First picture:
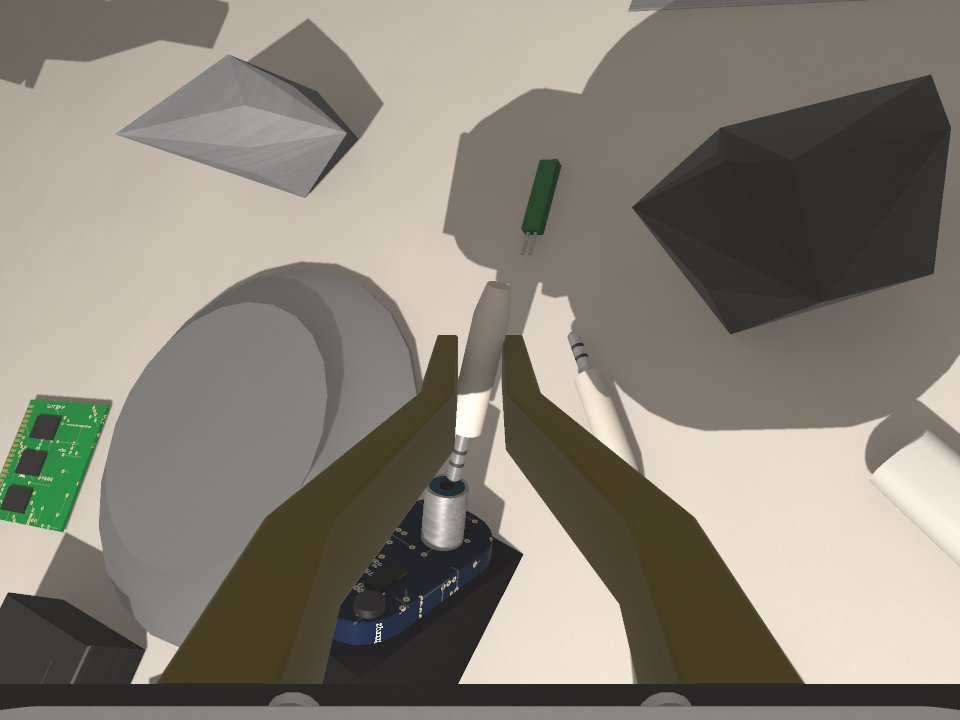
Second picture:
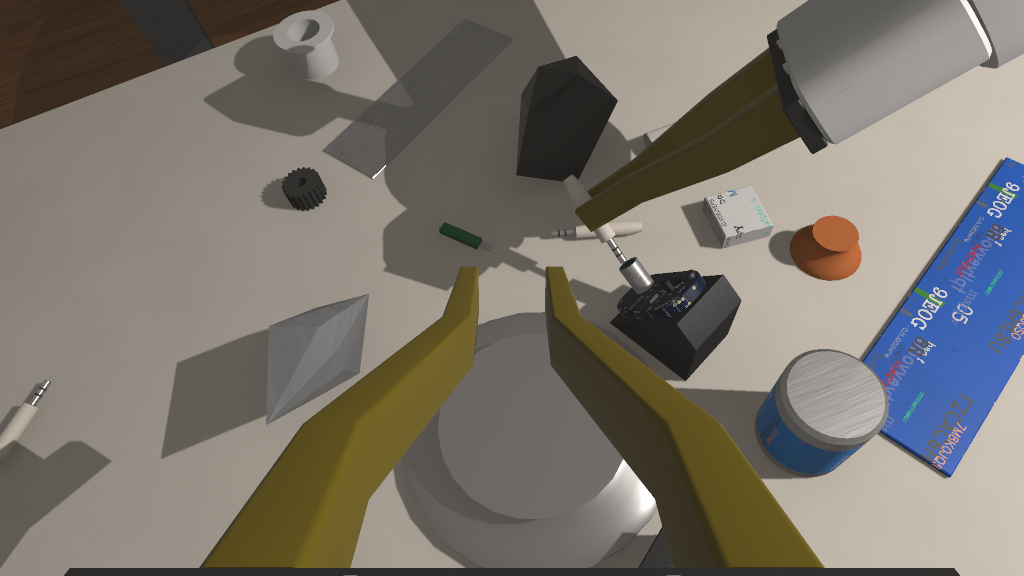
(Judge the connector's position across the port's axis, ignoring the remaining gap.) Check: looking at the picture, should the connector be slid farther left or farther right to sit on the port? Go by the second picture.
Farther right

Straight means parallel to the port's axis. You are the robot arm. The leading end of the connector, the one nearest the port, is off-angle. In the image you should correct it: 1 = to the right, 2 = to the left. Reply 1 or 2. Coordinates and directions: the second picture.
1

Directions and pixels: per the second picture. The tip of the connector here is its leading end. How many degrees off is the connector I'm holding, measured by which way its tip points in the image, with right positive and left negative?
-3°

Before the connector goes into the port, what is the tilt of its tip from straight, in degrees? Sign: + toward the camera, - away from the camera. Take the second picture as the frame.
+6°

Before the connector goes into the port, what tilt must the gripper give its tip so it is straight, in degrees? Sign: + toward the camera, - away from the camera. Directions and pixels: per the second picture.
-6°

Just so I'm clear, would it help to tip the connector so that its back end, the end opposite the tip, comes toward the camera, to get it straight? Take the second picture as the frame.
Yes

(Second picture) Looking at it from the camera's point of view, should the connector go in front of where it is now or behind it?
front
